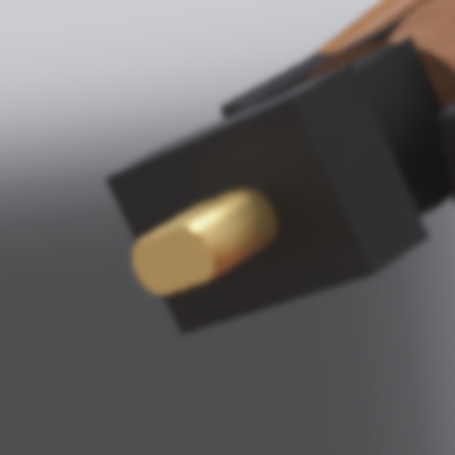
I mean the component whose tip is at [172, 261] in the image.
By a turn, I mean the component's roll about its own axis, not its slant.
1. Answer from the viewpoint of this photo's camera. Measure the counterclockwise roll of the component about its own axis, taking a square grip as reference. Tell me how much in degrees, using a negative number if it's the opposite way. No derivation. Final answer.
17.9

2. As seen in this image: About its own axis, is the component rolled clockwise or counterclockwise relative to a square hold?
Counterclockwise

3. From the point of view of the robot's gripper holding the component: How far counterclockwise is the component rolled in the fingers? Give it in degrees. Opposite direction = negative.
-17.9

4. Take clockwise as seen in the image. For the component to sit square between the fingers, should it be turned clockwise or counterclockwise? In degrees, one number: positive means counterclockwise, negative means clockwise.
-17.9
